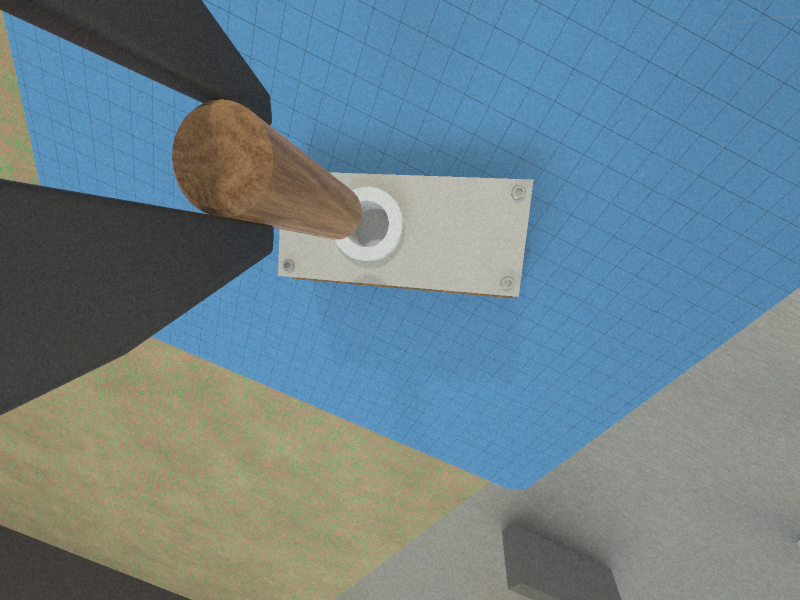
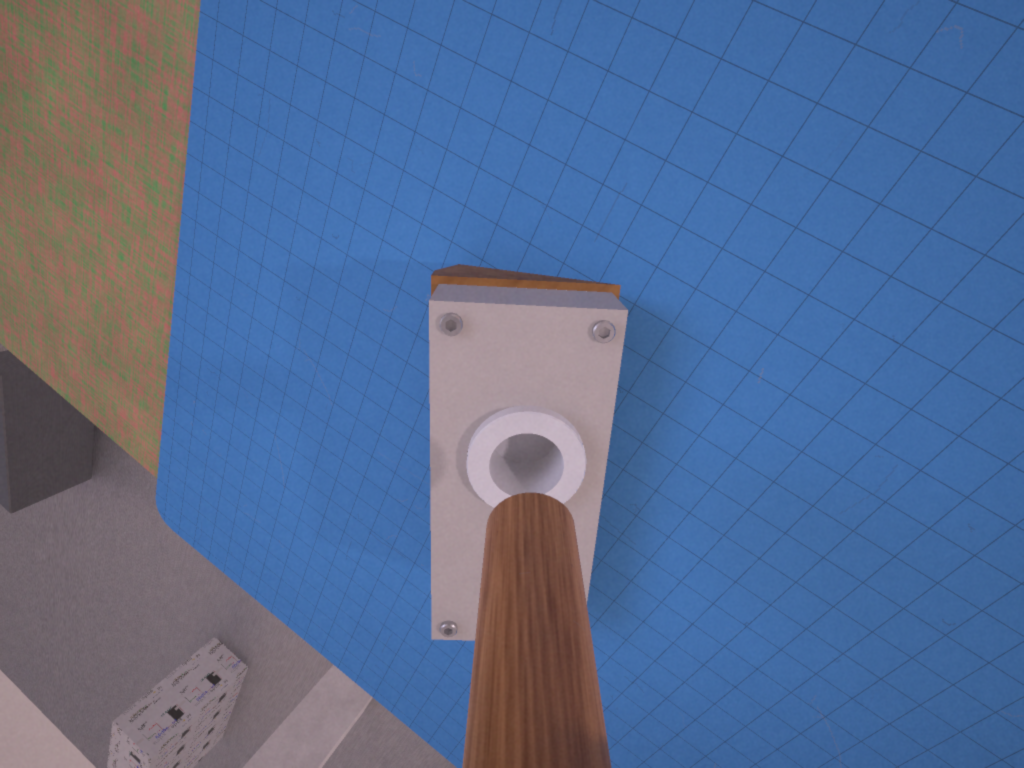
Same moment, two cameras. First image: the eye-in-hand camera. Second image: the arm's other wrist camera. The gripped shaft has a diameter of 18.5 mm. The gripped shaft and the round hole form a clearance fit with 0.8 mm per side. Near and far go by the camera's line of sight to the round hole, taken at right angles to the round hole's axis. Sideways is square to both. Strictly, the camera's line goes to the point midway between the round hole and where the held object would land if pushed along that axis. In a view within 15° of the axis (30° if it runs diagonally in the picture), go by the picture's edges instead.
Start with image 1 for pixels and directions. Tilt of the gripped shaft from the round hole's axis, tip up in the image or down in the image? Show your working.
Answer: Tip at (336, 212)
50 mm back along its center line: (254, 175)
If it were straight, that would be at (254, 166)
The difference has a component of 7.1 px down in the image
At about 5.2 px/mm, that's 7.1 / 5.2 = 1.4 mm
Its tail end leans asin(1.4 / 50) = 2° that way, so its tip points up in the image
Final answer: up
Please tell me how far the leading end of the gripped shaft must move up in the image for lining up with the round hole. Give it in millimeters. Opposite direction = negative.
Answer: 2.0
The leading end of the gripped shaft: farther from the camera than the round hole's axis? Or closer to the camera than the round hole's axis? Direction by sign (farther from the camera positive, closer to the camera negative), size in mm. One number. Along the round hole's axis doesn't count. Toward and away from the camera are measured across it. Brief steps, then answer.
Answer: Image 1: tip at (336, 212), round hole at (366, 224)
Image 2: tip at (530, 526), round hole at (526, 466)
Let g be the gap along the axis, d the offset away from image 1's camera, and s the offset downward in image 1
s ≈ 2.0 mm
In image 1 it looks 10.6 mm out along the axis: 0.27 g + 0.96 d - 0.03 s = 10.6
In image 2 it looks 12.4 mm out along the axis: 0.52 g - 0.71 d - 0.47 s = 12.4
Solving: g = 29.5 mm, d = 2.8 mm
Final answer: 2.8
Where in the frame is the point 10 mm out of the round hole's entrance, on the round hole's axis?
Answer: (360, 220)
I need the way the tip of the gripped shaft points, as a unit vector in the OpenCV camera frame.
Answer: [0.16, -0.14, 0.98]
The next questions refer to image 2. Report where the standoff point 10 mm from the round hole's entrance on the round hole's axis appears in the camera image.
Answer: (528, 487)
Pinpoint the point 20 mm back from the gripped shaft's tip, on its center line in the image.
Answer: (532, 598)
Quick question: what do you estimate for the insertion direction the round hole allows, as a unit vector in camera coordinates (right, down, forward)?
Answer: [-0.01, -0.38, 0.93]
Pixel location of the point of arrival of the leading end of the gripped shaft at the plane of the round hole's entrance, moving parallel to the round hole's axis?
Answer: (525, 455)
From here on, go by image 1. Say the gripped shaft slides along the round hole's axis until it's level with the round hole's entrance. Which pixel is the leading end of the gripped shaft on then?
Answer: (358, 225)
